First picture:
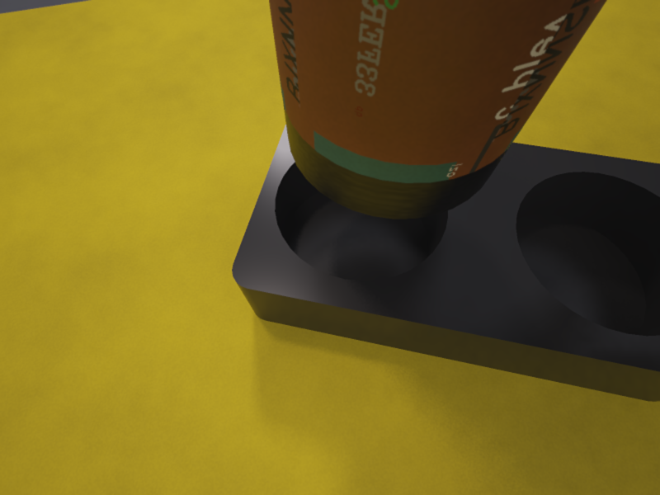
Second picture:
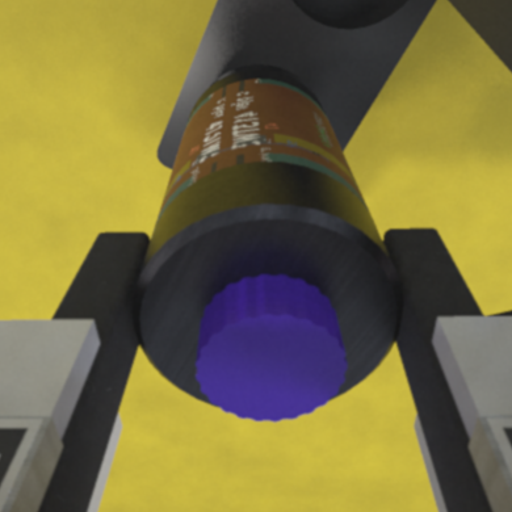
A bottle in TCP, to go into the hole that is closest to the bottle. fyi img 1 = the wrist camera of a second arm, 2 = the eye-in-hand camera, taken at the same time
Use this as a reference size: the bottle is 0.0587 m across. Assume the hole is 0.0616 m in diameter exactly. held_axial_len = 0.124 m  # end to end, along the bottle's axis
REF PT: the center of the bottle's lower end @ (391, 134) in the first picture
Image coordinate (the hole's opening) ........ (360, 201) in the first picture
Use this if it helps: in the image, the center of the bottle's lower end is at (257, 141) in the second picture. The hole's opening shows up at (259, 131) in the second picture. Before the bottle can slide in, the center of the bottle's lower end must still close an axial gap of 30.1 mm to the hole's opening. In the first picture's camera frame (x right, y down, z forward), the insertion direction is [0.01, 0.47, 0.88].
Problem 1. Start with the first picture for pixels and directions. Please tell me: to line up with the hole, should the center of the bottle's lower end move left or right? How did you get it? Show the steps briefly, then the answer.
Leading end at (391, 134), hole at (360, 201)
Gap along the axis ≈ 30.1 mm
Pushed straight in, it lands at (379, 197)
Its miss has a component of 17.3 px right
Scale that way ≈ 2.8 px/mm
Offset = 17.3 / 2.8 = 6.2 mm
=> left
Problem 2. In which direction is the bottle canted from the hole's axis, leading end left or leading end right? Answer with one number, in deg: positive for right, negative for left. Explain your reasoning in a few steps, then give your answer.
Leading end at (391, 134)
30 mm back along its center line: (413, 31)
If it were straight, that would be at (411, 28)
The difference has a component of 3.1 px right
At about 4.76 px/mm, that's 3.1 / 4.76 = 0.7 mm
Its rear end leans asin(0.7 / 30) = 1° that way, so its leading end points left
=> -1
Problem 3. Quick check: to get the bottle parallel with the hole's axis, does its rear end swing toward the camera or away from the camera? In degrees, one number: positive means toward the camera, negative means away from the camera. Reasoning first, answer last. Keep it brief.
If it were straight, the bottle would be seen about 46° from end-on
It's seen about 44° from end-on
Its rear end leans 46 - 44 = 2° toward the camera, so its leading end points away from the camera
=> -2
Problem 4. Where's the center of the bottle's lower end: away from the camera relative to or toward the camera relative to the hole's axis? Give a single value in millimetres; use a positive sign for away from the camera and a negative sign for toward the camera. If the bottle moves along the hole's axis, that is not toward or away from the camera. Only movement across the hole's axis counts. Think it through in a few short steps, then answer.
The first picture: leading end at (391, 134), hole at (360, 201)
The second picture: leading end at (257, 141), hole at (259, 131)
Let g be the gap along the axis, d the offset away from the first picture's camera, and s the offset to the right in the first picture
s ≈ 6.2 mm
In the first picture it looks 19.9 mm out along the axis: 0.59 g + 0.81 d - 0.03 s = 19.9
In the second picture it looks -0.5 mm across the axis (right is positive): -0.93 d + 0.36 s = -0.5
Solving: g = 30.0 mm, d = 2.9 mm
=> 2.9
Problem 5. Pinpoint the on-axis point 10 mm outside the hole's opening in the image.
(363, 183)
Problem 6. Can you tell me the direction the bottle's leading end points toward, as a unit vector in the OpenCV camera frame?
[-0.01, 0.44, 0.90]
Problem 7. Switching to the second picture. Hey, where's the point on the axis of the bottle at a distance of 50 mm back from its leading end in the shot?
(261, 197)
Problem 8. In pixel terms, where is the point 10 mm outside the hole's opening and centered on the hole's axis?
(259, 139)
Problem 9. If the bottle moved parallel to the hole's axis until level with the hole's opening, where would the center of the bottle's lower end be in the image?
(259, 117)
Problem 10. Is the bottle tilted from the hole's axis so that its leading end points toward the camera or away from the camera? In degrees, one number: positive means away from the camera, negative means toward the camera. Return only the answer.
0
